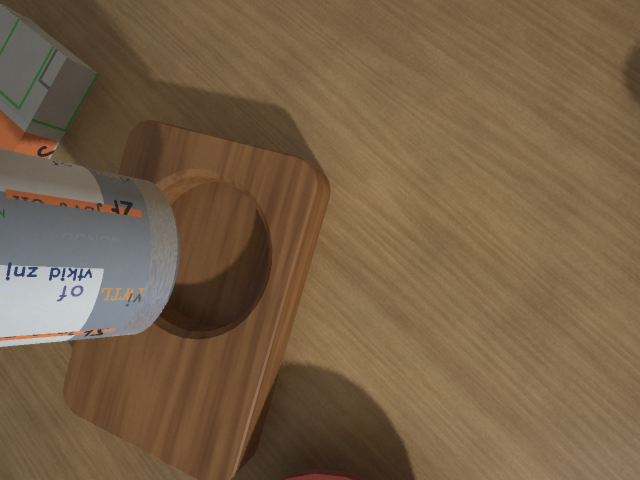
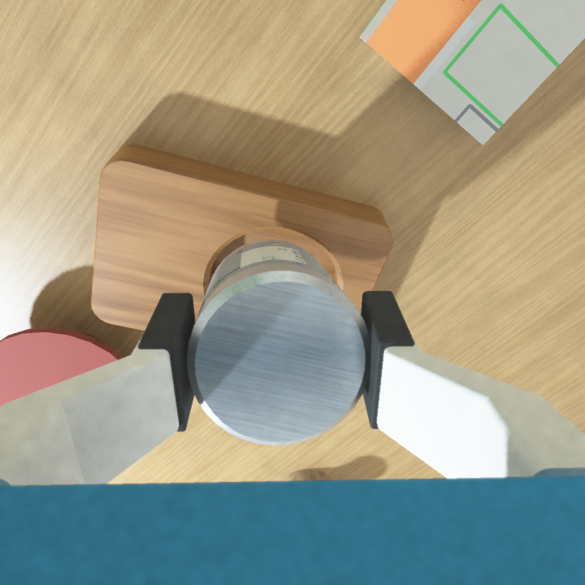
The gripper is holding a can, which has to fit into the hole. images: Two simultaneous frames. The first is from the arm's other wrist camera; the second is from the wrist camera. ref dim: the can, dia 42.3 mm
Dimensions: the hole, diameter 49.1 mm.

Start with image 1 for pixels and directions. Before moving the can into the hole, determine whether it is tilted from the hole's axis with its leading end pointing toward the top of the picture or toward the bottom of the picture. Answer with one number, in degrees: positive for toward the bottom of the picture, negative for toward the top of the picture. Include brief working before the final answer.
Leading end at (139,256)
20 mm back along its center line: (60,251)
If it were straight, that would be at (78,257)
The difference has a component of 6.0 px toward the top of the picture
At about 4.23 px/mm, that's 6.0 / 4.23 = 1.4 mm
Its rear end leans asin(1.4 / 20) = 4° that way, so its leading end points toward the bottom of the picture
Answer: 4
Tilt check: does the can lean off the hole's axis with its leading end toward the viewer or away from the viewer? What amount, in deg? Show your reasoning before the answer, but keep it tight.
If it were straight, the can would be seen about 40° from end-on
It's seen about 61° from end-on
Its rear end leans 61 - 40 = 21° away from the viewer, so its leading end points toward the viewer
Answer: 21° toward
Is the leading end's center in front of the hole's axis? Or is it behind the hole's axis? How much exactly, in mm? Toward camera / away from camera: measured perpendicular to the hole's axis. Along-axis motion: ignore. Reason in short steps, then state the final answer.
Image 1: leading end at (139,256), hole at (193,253)
Image 2: leading end at (270,299), hole at (273,289)
Let g be the gap along the axis, d the offset away from image 1's camera, and s the offset downward in image 1
s ≈ 0.8 mm
In image 1 it looks 14.5 mm out along the axis: 0.55 g + 0.83 d = 14.5
In image 2 it looks 3.5 mm out along the axis: 0.56 g - 0.83 d + 0.05 s = 3.5
Solving: g = 16.2 mm, d = 6.7 mm
Answer: 6.7 mm behind
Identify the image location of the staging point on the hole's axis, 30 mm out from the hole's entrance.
(121,253)
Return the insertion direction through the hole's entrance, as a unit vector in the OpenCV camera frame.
[0.29, 0.03, 0.96]
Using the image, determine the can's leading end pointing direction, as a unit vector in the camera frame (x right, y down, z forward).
[0.61, 0.09, 0.79]
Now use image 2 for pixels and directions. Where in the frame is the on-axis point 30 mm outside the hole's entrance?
(273,340)
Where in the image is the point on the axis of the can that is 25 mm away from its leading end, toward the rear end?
(273,320)
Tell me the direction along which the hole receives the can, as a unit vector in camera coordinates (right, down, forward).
[-0.03, -0.56, 0.83]
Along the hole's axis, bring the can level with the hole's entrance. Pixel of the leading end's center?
(270,274)
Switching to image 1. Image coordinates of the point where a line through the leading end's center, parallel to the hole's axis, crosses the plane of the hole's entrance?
(175,256)
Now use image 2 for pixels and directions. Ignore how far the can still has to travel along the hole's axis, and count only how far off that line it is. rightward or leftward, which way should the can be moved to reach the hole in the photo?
rightward
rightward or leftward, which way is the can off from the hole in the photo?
leftward
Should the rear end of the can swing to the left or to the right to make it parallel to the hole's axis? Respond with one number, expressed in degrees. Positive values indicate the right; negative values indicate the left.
-3
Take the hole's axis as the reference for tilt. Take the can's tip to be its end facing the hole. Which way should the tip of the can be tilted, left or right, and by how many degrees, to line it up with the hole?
Right, 3 degrees
